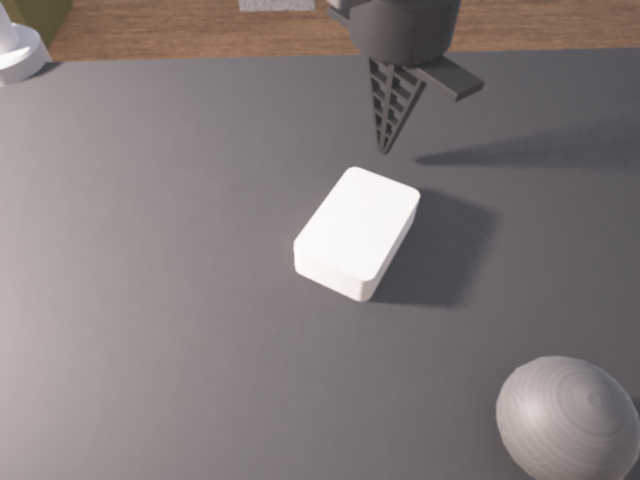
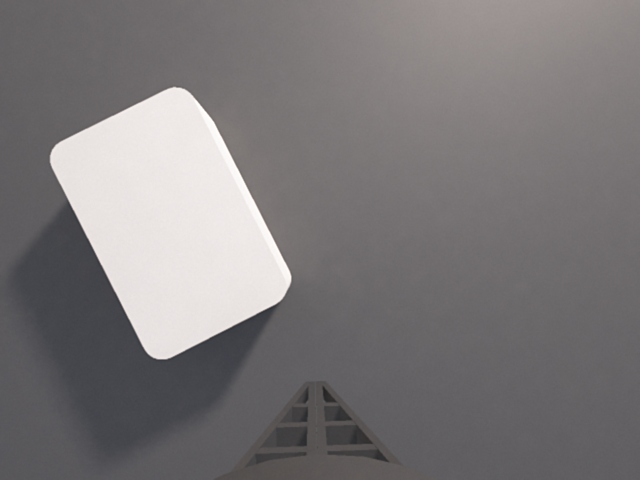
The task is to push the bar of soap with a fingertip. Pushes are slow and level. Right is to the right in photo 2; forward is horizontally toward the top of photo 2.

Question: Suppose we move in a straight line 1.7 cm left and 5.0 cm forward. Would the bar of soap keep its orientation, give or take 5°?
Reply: No

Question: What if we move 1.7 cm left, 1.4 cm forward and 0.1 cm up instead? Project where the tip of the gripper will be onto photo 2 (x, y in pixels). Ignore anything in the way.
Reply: (272, 352)

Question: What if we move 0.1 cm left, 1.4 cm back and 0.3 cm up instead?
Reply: (312, 427)
